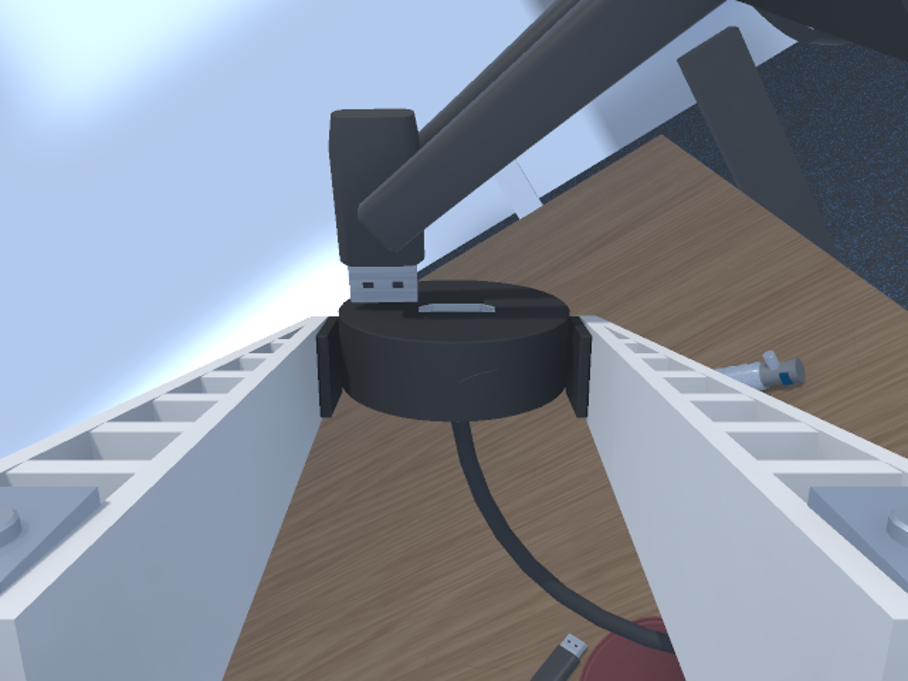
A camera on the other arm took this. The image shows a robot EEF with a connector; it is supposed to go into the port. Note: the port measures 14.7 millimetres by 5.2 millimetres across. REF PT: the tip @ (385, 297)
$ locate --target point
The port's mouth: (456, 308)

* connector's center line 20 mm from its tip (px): (379, 209)
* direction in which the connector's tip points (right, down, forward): [0.01, 0.85, 0.52]
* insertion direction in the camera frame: [0.00, 0.95, 0.31]
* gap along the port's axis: 0.2 cm
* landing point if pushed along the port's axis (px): (385, 307)
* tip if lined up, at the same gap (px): (456, 298)
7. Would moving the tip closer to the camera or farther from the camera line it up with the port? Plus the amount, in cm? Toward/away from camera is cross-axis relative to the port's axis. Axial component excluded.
0.1 cm closer
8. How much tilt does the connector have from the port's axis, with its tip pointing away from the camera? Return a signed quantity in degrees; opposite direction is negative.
13.4
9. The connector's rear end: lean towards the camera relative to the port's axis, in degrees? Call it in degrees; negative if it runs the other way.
13.4
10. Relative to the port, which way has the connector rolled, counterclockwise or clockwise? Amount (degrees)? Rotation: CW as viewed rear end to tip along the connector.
0.0 degrees
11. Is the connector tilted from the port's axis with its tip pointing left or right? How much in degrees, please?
1.2 degrees right
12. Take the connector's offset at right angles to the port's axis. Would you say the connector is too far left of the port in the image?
Yes
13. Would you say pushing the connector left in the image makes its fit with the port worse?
Yes
